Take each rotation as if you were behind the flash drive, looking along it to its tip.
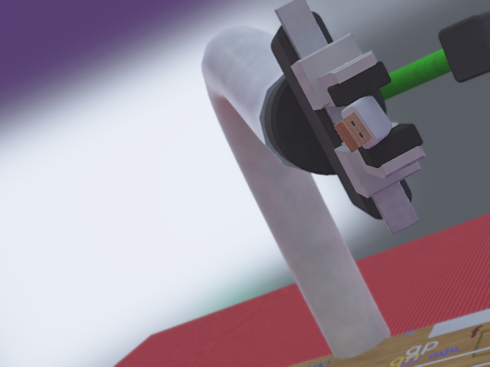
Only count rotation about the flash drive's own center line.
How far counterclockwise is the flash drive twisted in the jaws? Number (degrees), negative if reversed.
-8
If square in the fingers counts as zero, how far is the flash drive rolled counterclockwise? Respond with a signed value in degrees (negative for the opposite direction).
-8
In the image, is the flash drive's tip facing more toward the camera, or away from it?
toward
